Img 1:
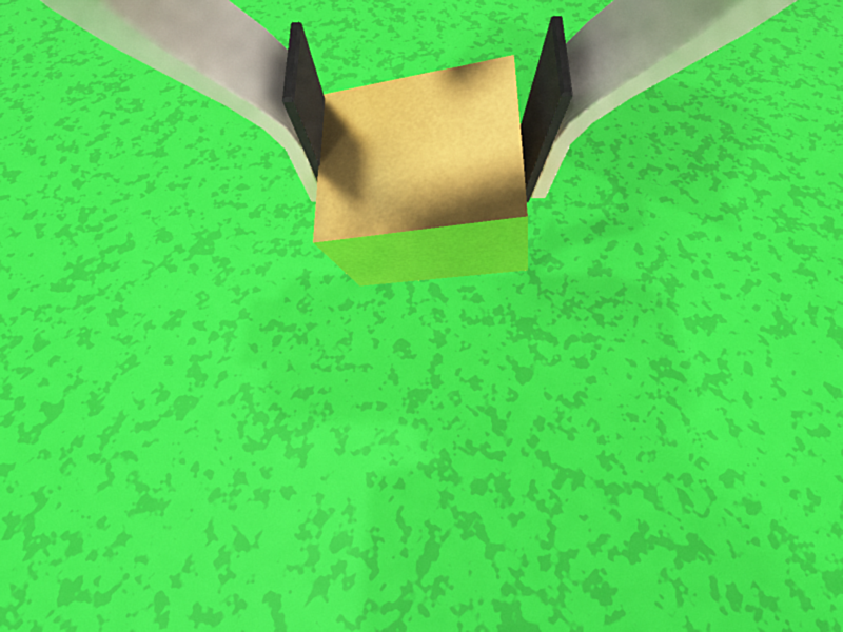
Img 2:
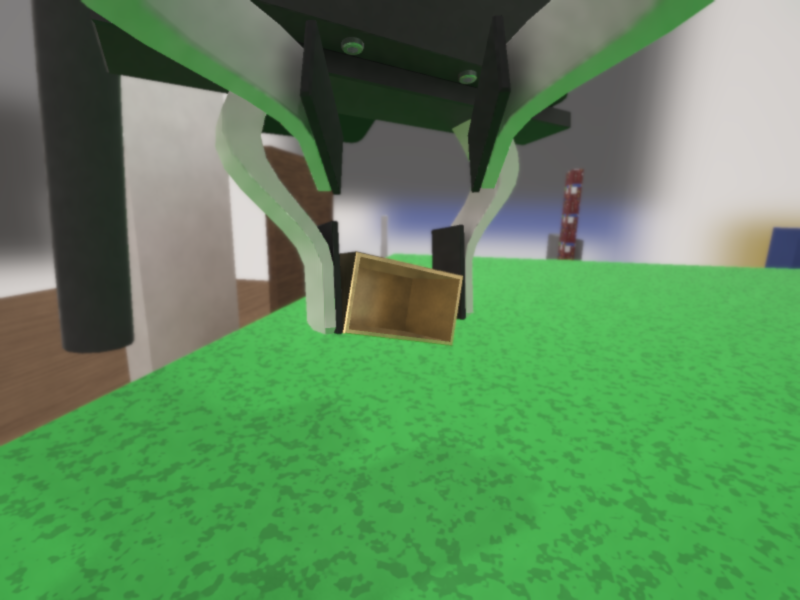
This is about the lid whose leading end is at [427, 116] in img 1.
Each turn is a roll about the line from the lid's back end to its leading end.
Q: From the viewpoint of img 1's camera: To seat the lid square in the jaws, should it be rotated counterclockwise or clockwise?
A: Clockwise
